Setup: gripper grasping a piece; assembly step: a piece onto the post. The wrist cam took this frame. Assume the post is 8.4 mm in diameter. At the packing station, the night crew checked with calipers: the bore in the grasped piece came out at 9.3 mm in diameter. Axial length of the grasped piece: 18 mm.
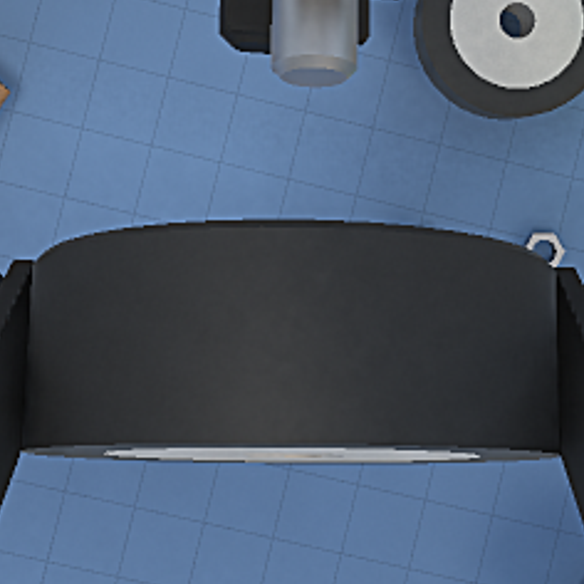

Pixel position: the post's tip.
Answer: x=314, y=77

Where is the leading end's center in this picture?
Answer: x=296, y=268

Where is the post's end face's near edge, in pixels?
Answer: x=314, y=67

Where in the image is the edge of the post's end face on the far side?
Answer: x=313, y=87

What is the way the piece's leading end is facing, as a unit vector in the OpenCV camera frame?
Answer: [0.01, -0.97, 0.24]

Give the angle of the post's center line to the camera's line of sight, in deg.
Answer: 73

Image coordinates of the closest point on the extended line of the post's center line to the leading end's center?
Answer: x=311, y=263

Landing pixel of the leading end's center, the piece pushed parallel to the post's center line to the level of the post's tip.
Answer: x=299, y=87

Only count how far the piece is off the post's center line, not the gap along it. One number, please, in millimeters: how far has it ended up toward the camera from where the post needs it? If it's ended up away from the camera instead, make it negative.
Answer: -3.2 mm

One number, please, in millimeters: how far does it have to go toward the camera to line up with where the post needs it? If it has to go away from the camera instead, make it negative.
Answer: +3.2 mm
